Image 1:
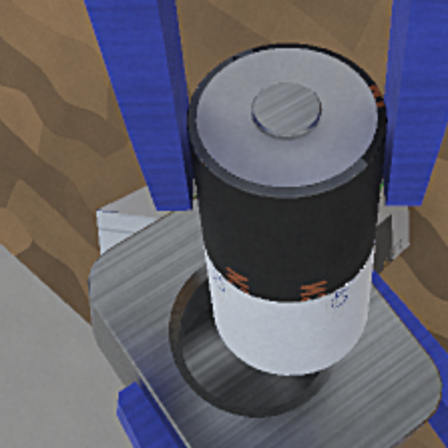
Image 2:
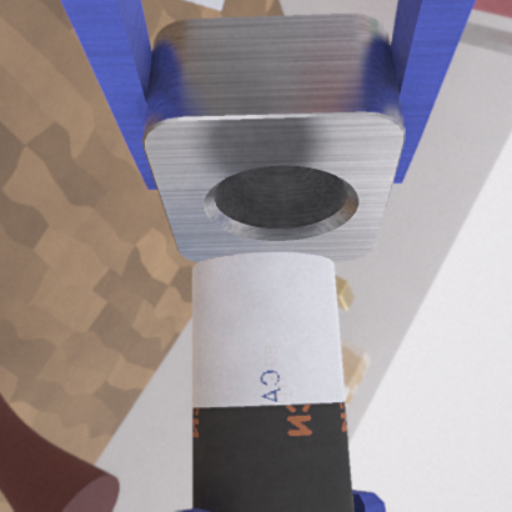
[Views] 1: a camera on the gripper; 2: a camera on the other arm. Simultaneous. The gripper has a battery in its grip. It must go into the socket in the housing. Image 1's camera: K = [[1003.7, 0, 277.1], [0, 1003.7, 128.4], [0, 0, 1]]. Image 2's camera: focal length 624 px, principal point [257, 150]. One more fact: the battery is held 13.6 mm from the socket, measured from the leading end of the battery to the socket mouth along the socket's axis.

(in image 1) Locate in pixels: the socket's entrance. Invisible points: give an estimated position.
[255, 330]
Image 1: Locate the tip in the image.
[290, 304]
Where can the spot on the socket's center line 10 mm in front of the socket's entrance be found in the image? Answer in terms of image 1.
[261, 311]
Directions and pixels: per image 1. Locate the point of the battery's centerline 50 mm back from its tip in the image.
[286, 113]
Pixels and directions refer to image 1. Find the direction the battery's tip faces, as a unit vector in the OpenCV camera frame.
[0.02, 0.63, 0.78]
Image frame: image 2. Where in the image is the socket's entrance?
[281, 207]
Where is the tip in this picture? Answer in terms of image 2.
[262, 265]
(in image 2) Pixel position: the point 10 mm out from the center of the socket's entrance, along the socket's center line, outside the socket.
[282, 253]
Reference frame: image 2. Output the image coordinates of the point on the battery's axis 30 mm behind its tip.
[270, 445]
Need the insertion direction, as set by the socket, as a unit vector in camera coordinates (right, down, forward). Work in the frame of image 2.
[-0.01, -0.83, 0.56]
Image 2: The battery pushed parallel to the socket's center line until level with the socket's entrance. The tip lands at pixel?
[262, 201]
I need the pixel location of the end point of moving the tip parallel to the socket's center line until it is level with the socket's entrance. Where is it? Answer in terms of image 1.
[280, 330]
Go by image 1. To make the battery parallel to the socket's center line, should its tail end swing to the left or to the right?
right
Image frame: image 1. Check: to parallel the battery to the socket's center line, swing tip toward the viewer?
no
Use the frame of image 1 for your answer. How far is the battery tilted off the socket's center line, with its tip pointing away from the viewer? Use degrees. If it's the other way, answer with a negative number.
-6
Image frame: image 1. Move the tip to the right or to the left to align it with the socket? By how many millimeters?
left, 4.2 mm
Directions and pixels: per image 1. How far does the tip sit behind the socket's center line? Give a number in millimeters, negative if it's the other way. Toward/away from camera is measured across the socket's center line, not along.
1.6
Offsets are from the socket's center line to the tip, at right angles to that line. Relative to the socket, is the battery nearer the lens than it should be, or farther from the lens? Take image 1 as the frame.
Farther
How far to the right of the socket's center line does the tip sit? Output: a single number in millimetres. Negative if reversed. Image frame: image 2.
-3.7
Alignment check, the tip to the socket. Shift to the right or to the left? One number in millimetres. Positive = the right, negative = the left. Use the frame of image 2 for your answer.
3.7
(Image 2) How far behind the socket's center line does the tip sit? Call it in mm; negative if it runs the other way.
-2.5
